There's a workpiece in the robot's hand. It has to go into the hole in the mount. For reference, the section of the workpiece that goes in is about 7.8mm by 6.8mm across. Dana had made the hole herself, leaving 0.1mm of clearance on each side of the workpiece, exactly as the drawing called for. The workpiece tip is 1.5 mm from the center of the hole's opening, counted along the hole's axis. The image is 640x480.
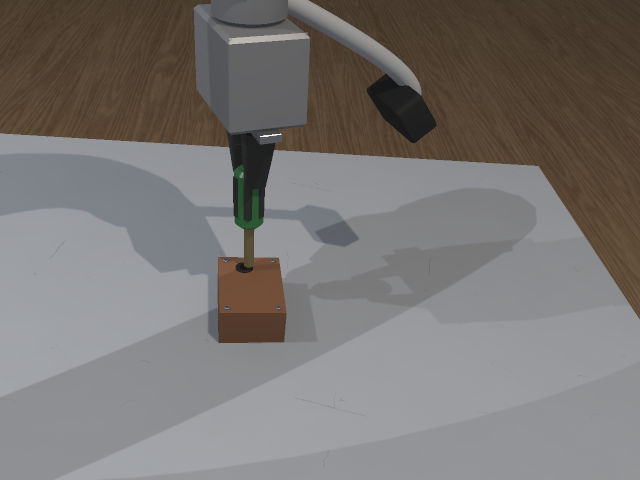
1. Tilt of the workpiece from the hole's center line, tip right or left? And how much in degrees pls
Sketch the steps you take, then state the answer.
Tip at [248, 265]
50 mm back along its center line: [249, 208]
If it were straight, that would be at [252, 209]
The difference has a component of 2.9 px left
At about 1.36 px/mm, that's 2.9 / 1.36 = 2.1 mm
Its back end leans asin(2.1 / 50) = 2° that way, so its tip points right
=> Right, 2°

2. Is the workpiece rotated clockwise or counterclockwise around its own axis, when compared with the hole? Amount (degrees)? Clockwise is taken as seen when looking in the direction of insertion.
Hard to tell from this view: probably between 5° clockwise and 36° counterclockwise. A closer look or another angle would help.
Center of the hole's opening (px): [244, 266]
